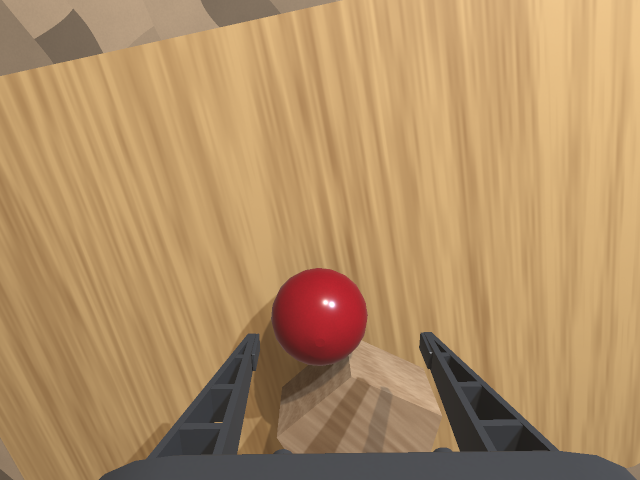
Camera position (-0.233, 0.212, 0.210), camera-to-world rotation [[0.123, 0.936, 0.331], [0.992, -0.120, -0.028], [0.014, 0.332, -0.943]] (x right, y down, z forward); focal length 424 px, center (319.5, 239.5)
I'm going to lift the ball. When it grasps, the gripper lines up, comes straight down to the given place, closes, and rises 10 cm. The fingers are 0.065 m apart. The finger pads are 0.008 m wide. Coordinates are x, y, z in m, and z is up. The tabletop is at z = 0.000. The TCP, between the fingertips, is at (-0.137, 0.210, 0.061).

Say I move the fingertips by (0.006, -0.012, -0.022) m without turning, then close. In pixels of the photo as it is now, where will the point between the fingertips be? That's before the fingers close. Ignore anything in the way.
(313, 327)

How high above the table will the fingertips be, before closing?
0.039 m

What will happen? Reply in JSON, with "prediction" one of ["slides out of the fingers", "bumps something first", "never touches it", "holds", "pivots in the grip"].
{"prediction": "slides out of the fingers"}
